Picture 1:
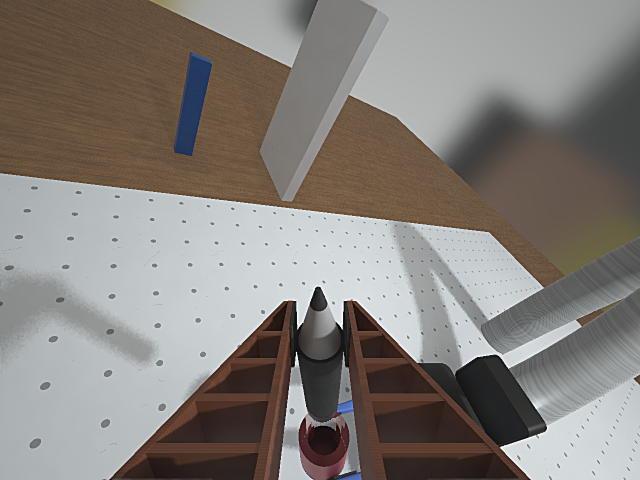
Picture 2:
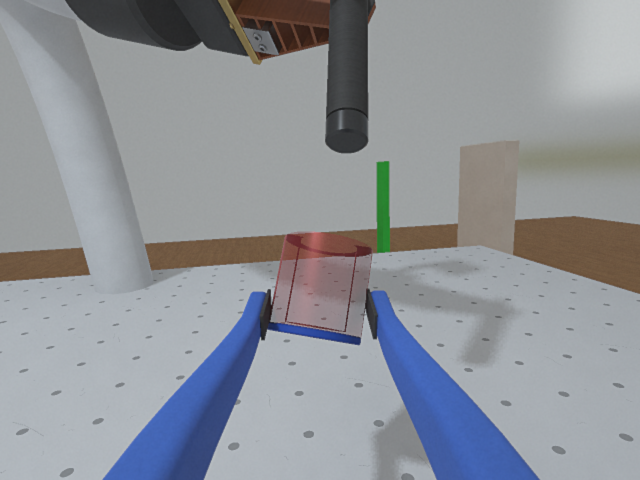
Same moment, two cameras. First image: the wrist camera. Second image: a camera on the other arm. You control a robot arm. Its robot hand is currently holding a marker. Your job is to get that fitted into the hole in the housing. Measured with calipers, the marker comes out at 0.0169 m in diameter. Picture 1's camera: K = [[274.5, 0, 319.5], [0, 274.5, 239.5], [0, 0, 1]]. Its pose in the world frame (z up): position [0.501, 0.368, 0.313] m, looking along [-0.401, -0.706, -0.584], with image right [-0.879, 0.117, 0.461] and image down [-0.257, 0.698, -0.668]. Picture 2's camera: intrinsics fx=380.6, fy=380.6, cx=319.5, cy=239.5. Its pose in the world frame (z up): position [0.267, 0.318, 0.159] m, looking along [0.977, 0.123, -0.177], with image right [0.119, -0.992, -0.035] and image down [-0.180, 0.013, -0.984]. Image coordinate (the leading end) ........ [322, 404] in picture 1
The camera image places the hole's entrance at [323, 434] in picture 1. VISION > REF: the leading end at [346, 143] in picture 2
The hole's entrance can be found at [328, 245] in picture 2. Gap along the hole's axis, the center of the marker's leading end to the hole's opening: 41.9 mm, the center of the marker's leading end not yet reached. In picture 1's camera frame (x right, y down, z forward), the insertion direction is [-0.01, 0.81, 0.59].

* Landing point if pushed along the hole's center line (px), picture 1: [320, 434]
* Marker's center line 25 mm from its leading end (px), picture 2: [347, 90]

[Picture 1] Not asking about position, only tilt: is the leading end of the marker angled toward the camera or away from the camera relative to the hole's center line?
Away

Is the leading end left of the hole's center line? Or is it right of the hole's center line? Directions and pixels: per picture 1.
Left
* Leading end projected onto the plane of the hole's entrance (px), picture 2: [329, 246]
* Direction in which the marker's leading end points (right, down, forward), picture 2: [-0.04, 0.95, -0.31]
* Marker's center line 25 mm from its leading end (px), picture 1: [321, 388]
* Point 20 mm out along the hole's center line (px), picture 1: [324, 421]
